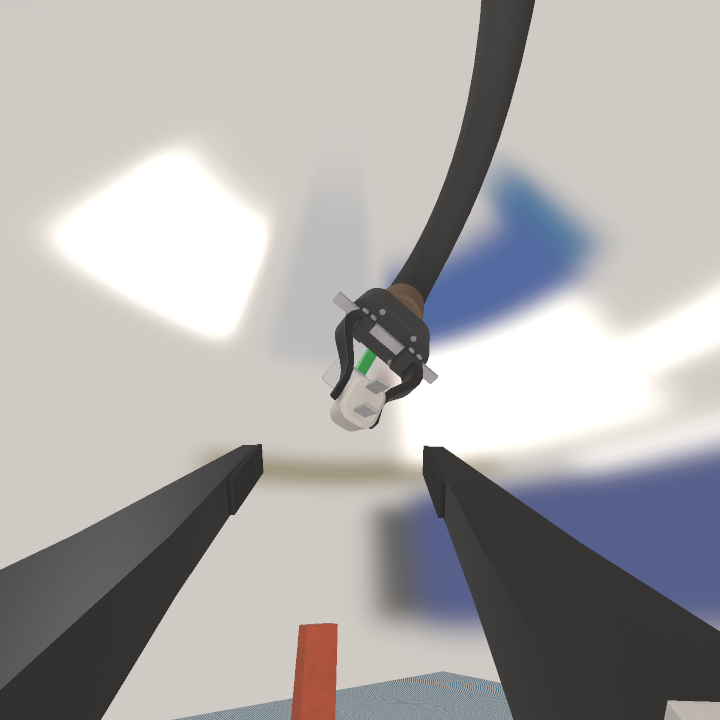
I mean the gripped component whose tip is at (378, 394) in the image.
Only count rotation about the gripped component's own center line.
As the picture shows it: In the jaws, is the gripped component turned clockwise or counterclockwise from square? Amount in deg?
Counterclockwise, 8.0°
